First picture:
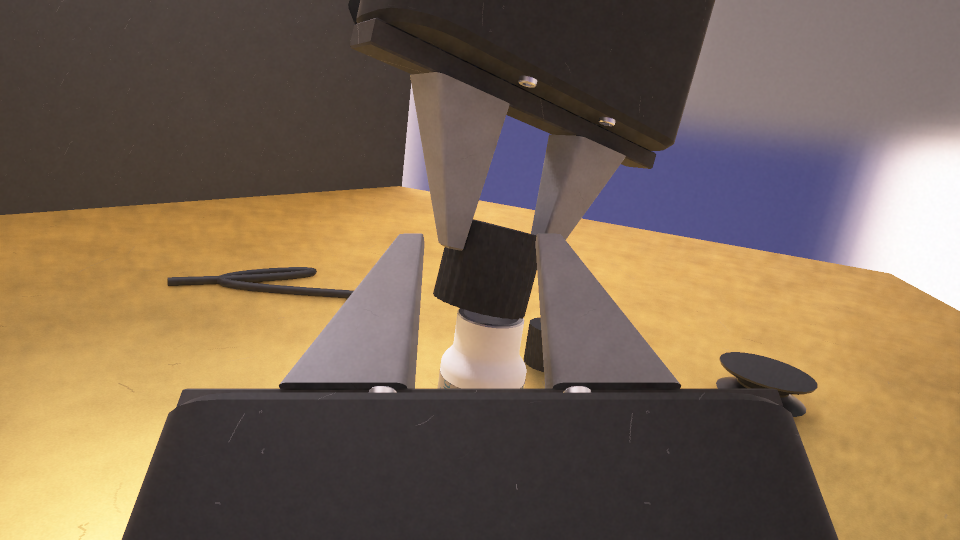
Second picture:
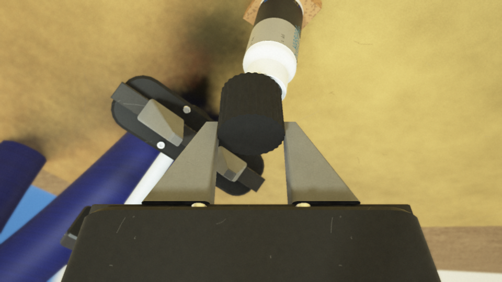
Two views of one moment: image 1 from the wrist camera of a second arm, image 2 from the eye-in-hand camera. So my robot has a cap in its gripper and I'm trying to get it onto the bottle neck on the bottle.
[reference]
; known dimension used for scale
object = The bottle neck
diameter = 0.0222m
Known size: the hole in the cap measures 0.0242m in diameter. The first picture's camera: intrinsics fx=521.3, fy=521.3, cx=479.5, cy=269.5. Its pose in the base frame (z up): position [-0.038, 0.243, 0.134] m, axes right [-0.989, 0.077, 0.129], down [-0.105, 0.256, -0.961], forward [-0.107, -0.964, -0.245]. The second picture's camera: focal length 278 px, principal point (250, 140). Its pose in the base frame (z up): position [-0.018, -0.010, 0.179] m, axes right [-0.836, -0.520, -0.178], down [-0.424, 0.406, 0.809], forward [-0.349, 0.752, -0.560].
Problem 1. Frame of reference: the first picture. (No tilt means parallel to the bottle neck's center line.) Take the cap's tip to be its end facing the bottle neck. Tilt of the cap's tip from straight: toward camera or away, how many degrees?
Toward, 8.3°
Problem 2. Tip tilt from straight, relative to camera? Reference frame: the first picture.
8.3° toward the camera.
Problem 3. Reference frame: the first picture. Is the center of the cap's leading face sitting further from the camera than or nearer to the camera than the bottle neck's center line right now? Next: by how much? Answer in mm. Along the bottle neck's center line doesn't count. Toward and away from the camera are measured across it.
nearer, 4.1 mm
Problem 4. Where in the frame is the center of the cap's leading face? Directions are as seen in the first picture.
(478, 304)
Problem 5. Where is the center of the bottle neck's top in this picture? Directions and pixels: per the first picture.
(491, 314)
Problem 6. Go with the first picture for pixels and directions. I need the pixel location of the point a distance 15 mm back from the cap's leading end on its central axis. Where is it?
(490, 259)
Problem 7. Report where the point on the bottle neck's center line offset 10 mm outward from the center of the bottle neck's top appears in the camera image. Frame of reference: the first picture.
(495, 285)
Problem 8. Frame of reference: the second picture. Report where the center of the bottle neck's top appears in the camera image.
(264, 91)
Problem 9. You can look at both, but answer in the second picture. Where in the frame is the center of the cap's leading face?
(251, 96)
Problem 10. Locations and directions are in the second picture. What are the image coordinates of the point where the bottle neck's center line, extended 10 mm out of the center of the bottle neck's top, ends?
(261, 105)
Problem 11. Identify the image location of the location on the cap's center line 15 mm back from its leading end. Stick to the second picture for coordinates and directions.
(251, 118)
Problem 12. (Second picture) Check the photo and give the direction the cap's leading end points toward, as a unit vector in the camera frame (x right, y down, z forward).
[0.00, -0.80, 0.60]
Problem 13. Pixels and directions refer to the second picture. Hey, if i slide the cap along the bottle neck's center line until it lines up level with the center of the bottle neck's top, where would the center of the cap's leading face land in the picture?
(252, 90)
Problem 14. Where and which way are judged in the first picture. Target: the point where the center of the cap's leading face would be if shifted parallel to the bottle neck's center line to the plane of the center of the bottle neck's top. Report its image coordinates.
(477, 316)
